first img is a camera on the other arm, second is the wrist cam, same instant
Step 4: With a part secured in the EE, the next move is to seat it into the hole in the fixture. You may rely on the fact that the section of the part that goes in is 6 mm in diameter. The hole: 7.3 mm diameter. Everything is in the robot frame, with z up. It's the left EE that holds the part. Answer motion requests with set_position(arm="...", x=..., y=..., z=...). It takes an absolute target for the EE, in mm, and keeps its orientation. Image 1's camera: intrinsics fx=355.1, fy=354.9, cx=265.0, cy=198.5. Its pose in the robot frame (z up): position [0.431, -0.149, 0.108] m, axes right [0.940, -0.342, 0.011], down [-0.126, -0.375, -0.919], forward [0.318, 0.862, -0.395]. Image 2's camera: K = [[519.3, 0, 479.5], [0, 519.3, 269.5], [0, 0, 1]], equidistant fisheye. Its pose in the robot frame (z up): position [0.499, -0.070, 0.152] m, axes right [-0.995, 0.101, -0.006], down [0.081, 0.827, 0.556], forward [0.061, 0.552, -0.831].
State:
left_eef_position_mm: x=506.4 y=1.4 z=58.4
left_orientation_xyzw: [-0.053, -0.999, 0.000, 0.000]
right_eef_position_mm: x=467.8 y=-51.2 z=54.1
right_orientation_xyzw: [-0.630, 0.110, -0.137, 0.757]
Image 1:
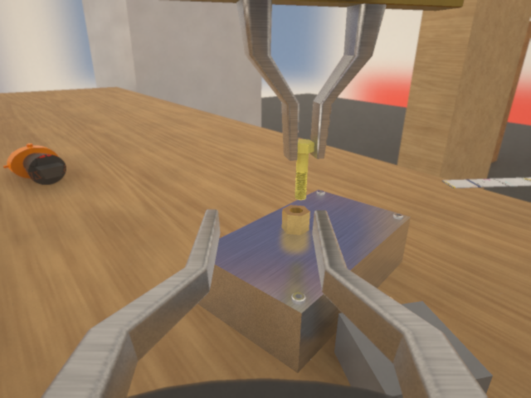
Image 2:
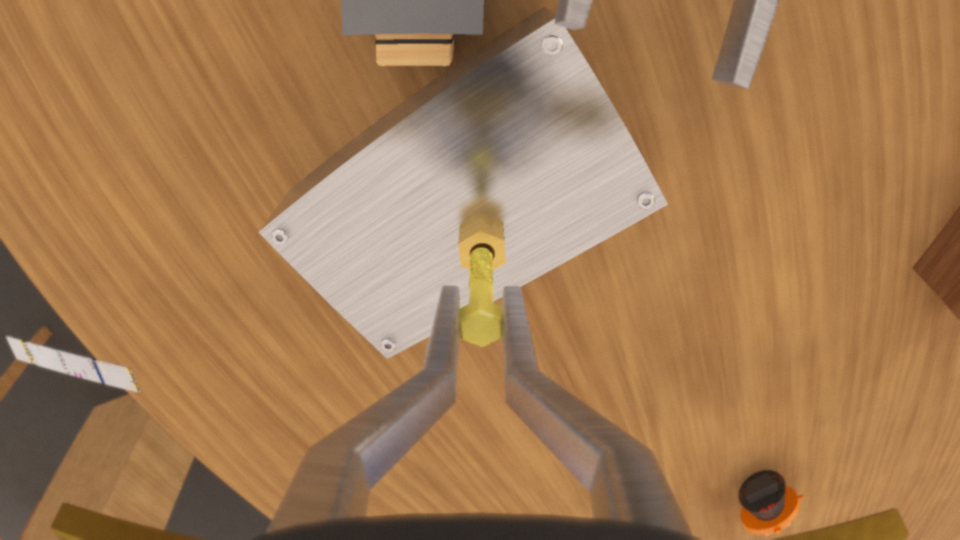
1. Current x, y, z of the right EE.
x=467.8 y=-51.2 z=54.1
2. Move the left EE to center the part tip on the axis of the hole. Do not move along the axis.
set_position(arm="left", x=506.7, y=6.2, z=58.4)
